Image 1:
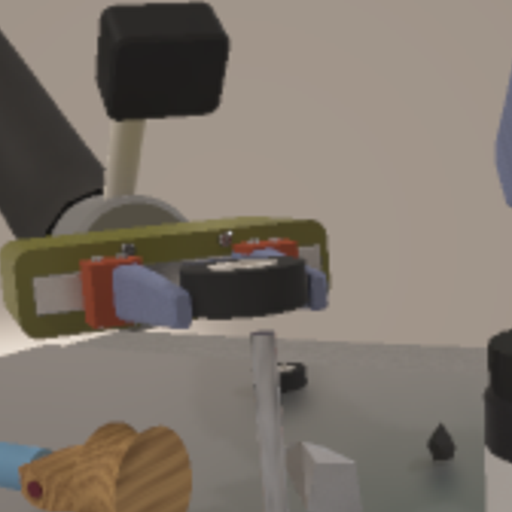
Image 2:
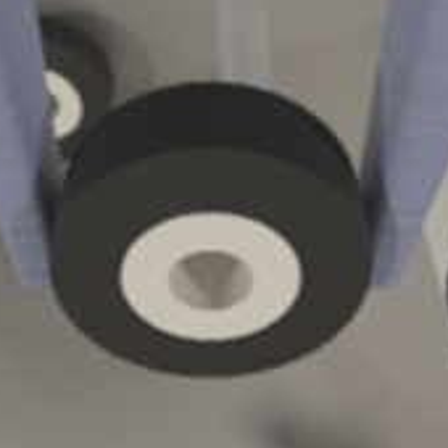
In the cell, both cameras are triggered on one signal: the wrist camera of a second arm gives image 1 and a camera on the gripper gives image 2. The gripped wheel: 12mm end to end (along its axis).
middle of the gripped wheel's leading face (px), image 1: (245, 308)
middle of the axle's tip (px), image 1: (262, 333)
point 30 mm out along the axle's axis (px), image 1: (253, 225)
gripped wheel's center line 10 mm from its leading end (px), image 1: (242, 272)
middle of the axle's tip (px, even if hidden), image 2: (249, 158)
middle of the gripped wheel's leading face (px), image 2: (210, 208)
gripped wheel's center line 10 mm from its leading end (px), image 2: (210, 268)
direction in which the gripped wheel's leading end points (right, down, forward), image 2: [0.00, -0.75, 0.66]
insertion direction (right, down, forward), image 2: [0.00, -0.75, 0.66]
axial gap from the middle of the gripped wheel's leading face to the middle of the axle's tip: 0.0077 m
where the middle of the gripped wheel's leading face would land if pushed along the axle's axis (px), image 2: (210, 168)
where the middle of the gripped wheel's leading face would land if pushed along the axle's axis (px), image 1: (248, 336)
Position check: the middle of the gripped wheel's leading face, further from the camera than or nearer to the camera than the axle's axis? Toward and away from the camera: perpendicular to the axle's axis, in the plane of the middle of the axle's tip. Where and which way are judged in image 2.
further
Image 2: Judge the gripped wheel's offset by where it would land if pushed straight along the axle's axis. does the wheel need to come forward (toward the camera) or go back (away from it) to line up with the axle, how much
forward, 1.3 mm
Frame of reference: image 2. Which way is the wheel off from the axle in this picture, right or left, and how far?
Left, 4.8 mm
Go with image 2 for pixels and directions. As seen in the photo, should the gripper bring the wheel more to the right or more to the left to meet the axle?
It should bring it more to the right.
